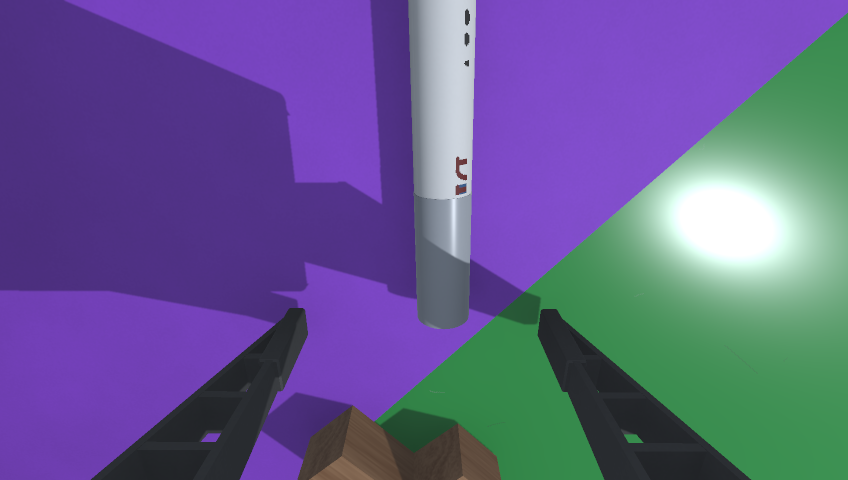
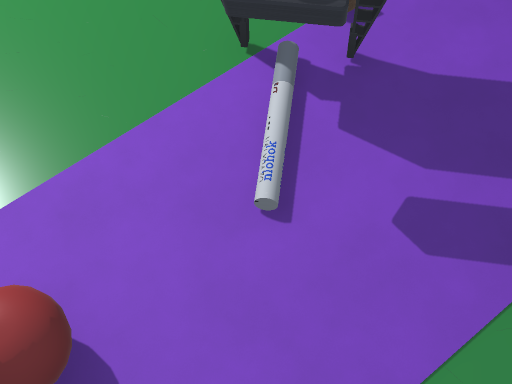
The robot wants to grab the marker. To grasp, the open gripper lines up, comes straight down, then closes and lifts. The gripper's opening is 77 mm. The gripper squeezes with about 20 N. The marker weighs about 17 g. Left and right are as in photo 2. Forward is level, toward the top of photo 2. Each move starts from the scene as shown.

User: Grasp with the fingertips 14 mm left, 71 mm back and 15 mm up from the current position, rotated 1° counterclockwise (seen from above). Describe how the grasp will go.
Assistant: The fingers miss it, and close on air.

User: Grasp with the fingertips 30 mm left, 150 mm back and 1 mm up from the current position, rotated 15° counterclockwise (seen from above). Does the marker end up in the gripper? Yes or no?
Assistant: No

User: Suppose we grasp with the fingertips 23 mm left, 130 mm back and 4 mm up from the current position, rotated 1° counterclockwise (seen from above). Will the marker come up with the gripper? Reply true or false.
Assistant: true

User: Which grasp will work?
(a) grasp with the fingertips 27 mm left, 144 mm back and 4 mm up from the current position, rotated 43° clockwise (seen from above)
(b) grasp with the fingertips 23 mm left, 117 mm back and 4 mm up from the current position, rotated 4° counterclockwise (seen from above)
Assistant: (b)

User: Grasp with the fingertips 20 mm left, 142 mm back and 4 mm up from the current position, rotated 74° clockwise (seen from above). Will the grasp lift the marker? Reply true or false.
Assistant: false

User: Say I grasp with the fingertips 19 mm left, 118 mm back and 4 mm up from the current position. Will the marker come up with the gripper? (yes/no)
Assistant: yes

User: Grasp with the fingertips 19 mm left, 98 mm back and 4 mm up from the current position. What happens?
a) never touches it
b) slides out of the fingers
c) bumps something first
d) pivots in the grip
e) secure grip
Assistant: e

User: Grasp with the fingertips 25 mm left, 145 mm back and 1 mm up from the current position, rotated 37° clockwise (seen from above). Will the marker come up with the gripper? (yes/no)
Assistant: no

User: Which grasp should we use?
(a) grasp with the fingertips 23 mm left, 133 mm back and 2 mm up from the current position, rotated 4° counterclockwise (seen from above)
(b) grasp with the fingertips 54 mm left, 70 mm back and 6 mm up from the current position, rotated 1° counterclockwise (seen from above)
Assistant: (a)

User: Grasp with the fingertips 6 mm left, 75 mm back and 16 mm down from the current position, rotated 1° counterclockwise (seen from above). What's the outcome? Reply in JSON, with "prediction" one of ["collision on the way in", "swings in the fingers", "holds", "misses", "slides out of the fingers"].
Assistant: {"prediction": "collision on the way in"}

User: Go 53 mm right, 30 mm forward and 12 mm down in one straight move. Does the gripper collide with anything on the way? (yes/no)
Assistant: yes
